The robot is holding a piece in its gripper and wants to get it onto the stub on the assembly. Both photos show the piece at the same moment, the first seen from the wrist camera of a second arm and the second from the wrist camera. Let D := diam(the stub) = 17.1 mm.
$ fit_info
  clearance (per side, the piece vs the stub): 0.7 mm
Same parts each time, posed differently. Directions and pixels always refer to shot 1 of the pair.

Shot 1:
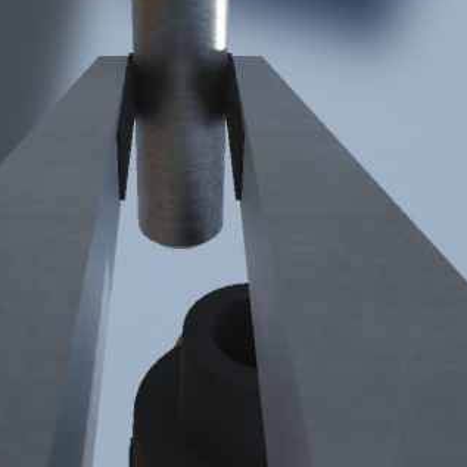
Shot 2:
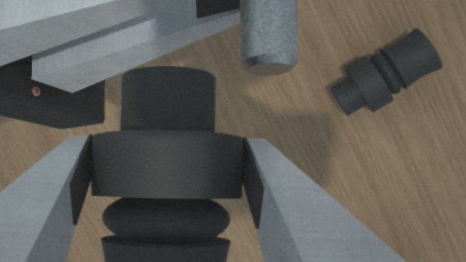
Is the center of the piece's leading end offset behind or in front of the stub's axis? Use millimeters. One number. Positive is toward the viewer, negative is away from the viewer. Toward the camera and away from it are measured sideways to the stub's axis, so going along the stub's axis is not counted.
26

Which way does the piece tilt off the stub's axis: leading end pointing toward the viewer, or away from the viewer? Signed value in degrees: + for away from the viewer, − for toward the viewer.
3
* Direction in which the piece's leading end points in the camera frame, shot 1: [0.04, -0.92, -0.39]
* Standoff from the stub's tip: 2 mm

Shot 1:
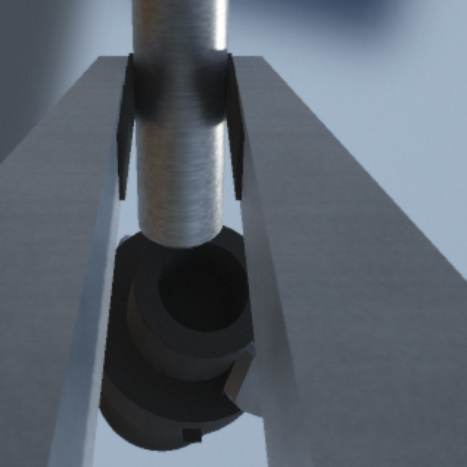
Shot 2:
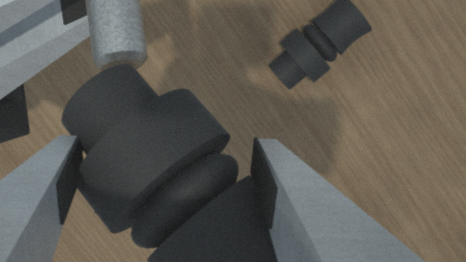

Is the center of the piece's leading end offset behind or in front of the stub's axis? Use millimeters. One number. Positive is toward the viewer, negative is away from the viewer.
7

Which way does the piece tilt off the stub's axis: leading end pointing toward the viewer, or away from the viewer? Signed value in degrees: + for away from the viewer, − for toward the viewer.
-31
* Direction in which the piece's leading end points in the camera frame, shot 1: [0.13, -0.55, -0.83]
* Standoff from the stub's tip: 9 mm

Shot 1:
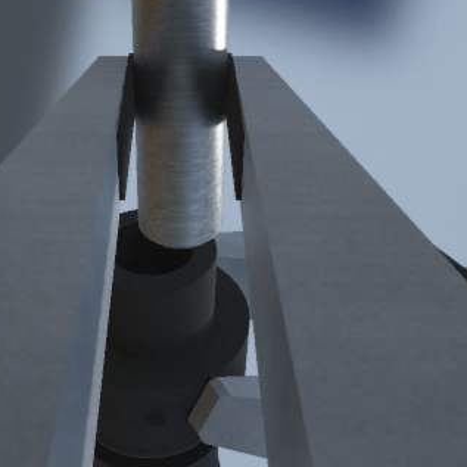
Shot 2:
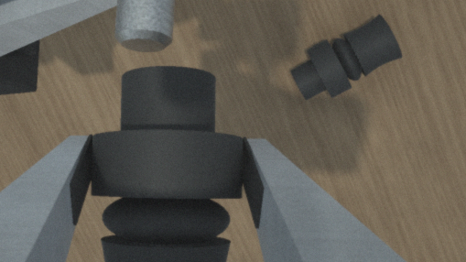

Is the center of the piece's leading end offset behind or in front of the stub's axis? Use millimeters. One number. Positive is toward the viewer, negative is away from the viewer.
-6

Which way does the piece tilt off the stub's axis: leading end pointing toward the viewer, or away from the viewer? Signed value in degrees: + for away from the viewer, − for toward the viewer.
-2
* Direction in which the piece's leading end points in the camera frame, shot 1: [0.02, -0.89, -0.46]
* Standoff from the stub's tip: 8 mm
